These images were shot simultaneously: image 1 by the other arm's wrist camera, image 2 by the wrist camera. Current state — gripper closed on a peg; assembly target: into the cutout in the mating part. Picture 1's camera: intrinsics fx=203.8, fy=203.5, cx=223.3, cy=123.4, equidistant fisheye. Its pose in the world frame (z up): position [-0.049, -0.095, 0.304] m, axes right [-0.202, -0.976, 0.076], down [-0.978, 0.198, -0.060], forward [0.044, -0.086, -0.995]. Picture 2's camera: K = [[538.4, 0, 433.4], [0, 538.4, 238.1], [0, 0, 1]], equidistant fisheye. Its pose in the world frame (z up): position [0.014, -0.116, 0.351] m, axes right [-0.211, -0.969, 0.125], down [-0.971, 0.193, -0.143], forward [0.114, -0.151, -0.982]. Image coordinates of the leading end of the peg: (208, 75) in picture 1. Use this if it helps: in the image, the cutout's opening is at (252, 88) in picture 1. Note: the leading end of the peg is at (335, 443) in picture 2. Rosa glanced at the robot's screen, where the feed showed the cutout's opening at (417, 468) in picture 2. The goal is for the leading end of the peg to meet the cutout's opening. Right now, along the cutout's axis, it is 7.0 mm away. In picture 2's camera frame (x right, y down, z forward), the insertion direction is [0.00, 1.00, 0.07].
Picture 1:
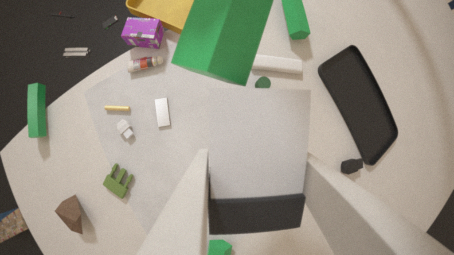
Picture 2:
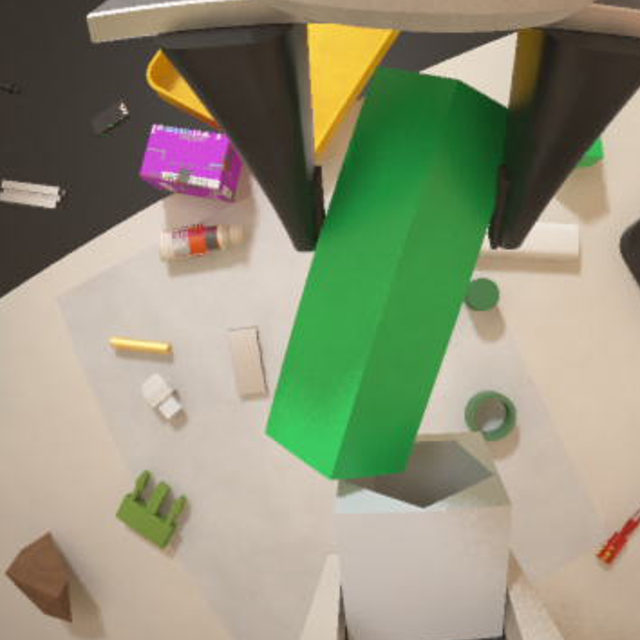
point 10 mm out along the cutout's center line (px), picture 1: (252, 69)
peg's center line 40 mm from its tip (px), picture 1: (232, 5)
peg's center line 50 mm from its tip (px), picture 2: (389, 270)
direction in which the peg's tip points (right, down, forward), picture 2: [-0.31, 0.95, 0.05]
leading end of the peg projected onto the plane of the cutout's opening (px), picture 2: (337, 466)
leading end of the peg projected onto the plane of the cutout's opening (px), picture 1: (208, 89)
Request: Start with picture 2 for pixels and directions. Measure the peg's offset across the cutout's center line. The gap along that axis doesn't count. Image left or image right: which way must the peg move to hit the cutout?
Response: Image right
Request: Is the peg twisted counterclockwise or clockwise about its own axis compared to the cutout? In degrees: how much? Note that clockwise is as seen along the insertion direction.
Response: 0°
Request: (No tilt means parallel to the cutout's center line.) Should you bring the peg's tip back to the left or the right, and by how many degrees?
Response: The right, 18°
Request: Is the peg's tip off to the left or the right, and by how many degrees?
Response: The left, 18°
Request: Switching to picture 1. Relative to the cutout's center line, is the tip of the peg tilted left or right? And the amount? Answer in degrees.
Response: left, 18°
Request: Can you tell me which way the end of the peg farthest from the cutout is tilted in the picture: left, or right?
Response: Right
